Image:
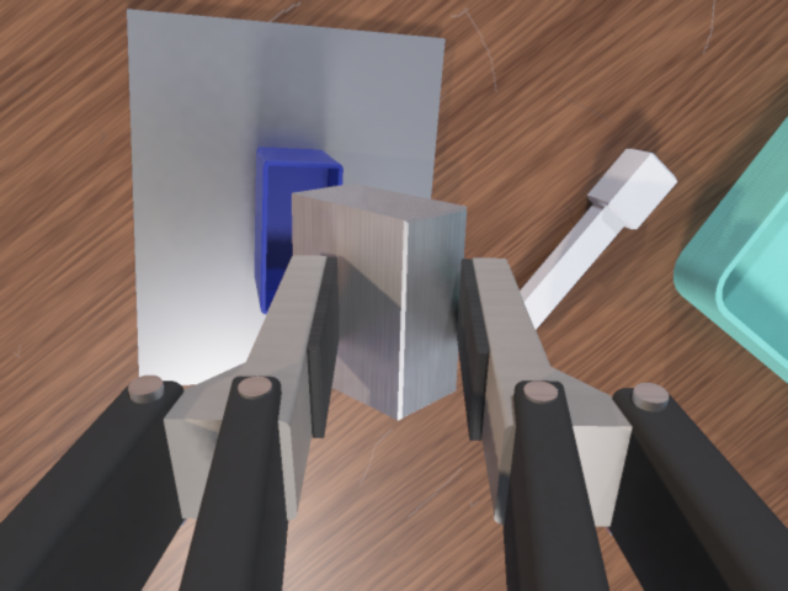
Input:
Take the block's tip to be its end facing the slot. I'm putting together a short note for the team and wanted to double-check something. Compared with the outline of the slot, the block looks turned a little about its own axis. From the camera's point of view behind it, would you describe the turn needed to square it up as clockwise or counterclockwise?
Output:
Clockwise
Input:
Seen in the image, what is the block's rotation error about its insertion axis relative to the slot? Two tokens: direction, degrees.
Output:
anticlockwise 4
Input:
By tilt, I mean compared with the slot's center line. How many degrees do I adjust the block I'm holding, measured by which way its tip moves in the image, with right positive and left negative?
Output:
32°
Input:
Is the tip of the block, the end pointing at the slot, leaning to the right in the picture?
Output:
No
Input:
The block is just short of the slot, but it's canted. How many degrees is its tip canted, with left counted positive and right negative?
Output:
+32°
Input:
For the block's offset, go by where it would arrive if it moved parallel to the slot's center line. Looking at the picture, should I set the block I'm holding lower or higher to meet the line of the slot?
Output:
lower
